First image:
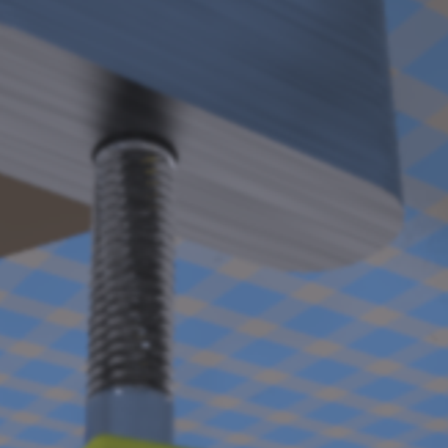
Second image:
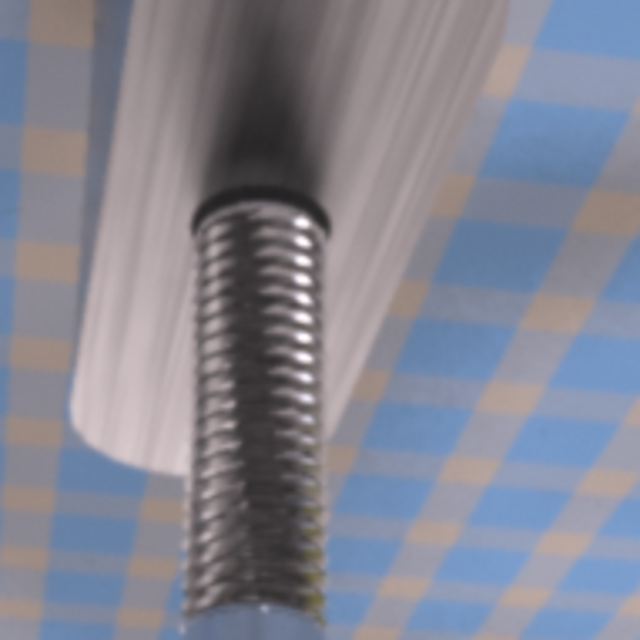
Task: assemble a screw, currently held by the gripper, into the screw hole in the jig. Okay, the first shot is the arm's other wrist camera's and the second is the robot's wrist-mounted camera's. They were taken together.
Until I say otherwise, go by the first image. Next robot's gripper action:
It's lined up and straight, so push it straight in.
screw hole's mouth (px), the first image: (134, 157)
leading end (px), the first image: (134, 164)
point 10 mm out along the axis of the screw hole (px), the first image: (133, 228)
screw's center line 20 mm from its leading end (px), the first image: (131, 312)
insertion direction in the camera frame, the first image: [0.01, -0.92, 0.39]
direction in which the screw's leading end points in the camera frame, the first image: [0.02, -0.92, 0.39]
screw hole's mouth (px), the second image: (260, 228)
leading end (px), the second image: (260, 239)
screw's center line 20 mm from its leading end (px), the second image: (256, 480)
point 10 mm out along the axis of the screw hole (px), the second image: (258, 344)
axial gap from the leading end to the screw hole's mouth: 1 mm
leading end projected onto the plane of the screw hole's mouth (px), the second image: (260, 228)
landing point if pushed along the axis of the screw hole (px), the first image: (134, 157)
